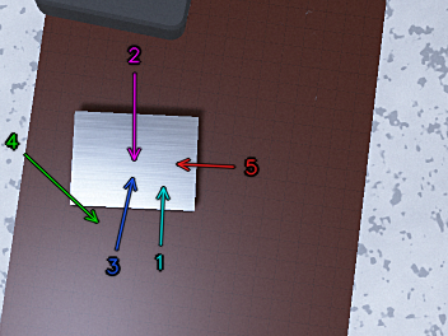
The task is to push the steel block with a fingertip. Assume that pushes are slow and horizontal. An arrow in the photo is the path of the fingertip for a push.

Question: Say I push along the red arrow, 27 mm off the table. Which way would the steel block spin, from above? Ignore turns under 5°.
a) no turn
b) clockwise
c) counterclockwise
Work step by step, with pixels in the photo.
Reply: The push goes from [233, 166] to [178, 164].
In the photo, it goes mostly left.
The center of mass is at [134, 163].
The push's line passes through the center of mass.
Pushing left, through the center of mass, slides it with almost no turn.
Answer: a
